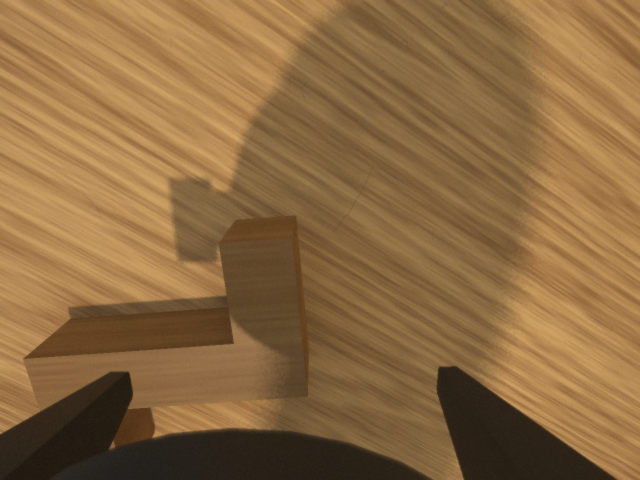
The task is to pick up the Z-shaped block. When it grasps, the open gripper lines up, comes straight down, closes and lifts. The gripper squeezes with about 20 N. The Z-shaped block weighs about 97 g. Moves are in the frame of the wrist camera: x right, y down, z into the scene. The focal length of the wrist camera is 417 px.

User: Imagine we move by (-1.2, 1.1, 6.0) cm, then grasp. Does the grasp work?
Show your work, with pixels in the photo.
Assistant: Open fingertips: (165, 360) and (368, 357)
Their height above the table: 1.9 cm
Way in: a finger hits the Z-shaped block at (155, 386).
Answer: No.
